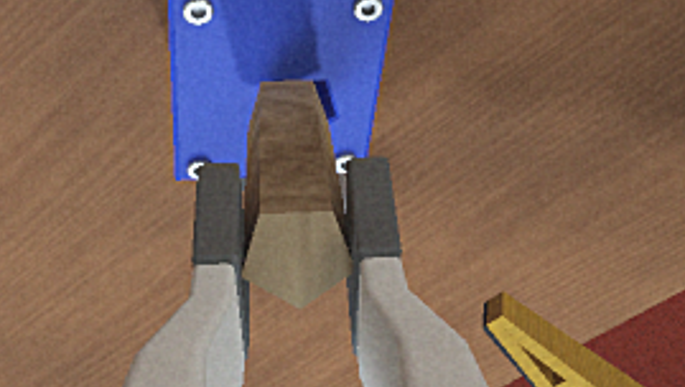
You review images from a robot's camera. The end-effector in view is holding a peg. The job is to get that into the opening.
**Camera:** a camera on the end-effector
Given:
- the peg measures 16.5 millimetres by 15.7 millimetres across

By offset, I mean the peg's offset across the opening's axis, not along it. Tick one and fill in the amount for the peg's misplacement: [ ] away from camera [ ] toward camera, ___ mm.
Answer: Toward camera, 5.6 mm
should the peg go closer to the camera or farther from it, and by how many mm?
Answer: farther from the camera, 5.6 mm
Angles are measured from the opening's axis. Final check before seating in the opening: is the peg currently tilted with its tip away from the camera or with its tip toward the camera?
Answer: It is tilted with its tip 23.1° away from the camera.
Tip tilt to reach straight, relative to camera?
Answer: 23.1° toward the camera.
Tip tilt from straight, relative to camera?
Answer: 23.1° away from the camera.
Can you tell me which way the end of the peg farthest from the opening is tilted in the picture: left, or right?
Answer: Left
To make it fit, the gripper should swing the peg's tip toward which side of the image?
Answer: Left
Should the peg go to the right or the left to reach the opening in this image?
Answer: The right
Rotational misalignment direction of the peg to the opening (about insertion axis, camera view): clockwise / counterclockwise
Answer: counterclockwise
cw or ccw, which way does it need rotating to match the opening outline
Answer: cw
